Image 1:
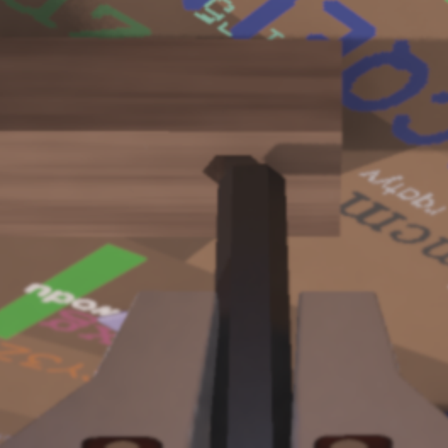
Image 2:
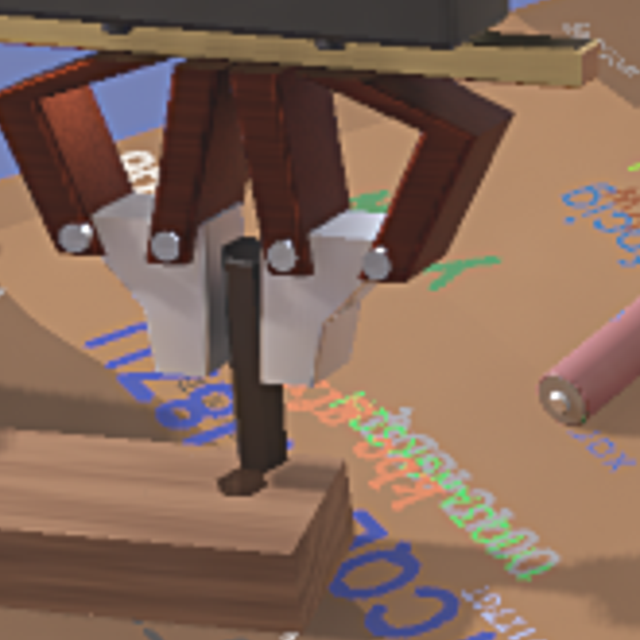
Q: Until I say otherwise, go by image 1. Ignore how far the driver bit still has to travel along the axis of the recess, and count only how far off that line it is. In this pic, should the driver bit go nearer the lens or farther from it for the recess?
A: Farther
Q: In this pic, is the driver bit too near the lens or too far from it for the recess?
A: Too near
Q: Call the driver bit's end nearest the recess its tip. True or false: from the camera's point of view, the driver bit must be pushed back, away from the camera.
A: True
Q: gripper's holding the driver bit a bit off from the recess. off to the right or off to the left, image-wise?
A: to the right
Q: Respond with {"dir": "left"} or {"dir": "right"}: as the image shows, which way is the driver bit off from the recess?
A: {"dir": "right"}
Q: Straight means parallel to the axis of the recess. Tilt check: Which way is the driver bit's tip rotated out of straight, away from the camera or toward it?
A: The tip is rotated 2° toward the camera.
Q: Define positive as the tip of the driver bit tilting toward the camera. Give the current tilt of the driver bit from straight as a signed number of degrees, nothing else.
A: 2
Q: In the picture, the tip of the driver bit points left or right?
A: left
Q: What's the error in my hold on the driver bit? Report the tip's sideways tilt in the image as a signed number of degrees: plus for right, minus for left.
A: -5°
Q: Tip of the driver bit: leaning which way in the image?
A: Left
